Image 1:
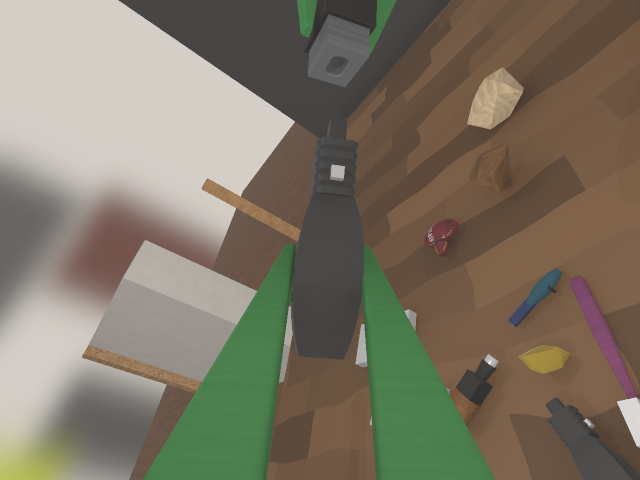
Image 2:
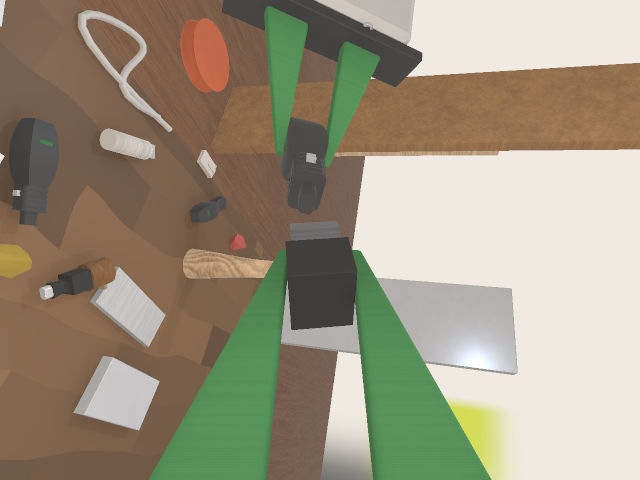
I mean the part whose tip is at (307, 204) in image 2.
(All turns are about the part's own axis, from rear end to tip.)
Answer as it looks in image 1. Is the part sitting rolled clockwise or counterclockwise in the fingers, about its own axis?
Clockwise
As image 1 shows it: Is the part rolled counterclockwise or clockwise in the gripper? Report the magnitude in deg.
8° clockwise
